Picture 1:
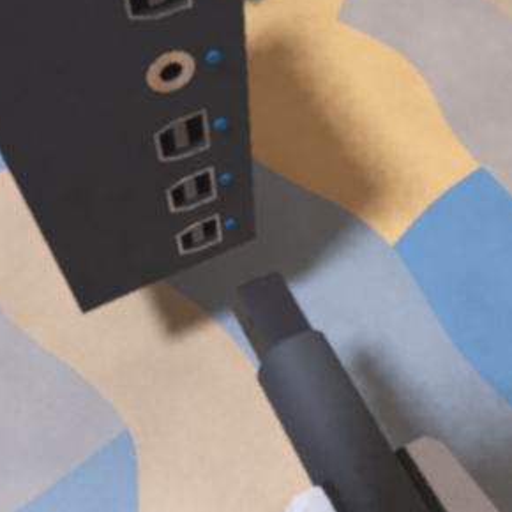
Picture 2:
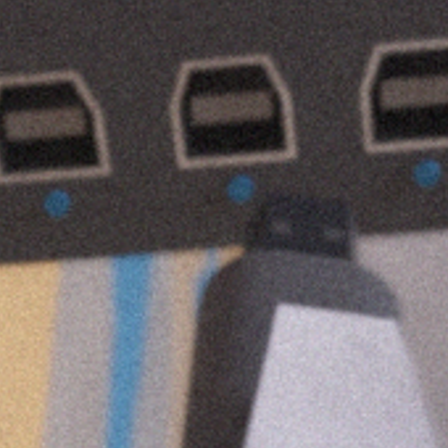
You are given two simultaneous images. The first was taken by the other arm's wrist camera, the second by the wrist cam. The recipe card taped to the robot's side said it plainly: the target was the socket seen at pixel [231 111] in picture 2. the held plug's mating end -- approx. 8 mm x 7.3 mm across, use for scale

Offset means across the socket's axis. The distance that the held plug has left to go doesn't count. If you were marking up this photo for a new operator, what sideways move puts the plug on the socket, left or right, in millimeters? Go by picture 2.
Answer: Left, 5.9 mm
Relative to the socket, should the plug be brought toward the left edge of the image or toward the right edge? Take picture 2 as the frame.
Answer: It should be brought toward the left edge.
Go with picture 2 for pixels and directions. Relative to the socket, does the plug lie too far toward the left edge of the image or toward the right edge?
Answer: It lies too far toward the right edge.
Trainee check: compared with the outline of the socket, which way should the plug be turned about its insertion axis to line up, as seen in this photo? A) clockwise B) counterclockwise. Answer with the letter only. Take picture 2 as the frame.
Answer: B
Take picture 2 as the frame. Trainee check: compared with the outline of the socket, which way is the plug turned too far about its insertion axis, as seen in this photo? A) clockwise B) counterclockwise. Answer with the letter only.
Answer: A
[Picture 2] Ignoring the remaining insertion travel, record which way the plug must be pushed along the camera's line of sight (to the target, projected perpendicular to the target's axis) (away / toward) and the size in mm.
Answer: Away, 1.3 mm
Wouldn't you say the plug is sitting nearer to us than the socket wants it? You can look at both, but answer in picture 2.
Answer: Yes
